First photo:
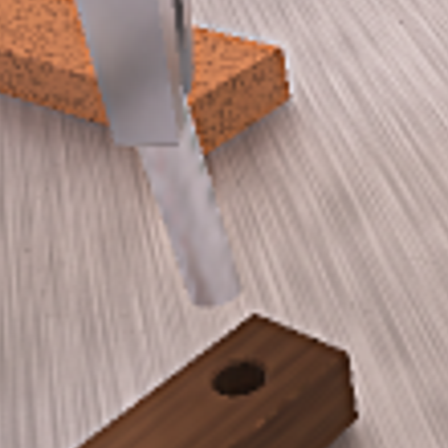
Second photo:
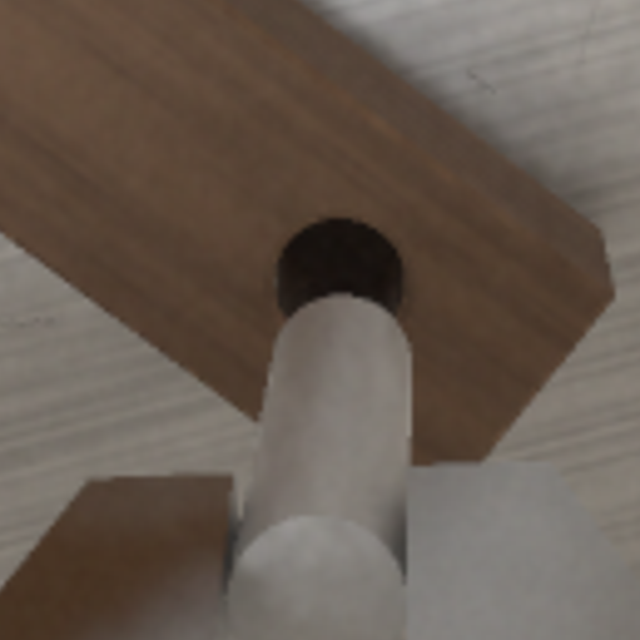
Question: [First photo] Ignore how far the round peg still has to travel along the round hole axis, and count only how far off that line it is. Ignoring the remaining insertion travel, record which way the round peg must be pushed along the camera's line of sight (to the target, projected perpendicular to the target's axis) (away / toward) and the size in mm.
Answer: Toward, 0.7 mm
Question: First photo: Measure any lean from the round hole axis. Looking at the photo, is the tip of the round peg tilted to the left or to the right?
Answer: To the right.
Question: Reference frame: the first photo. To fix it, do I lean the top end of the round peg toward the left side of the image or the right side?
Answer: Right side
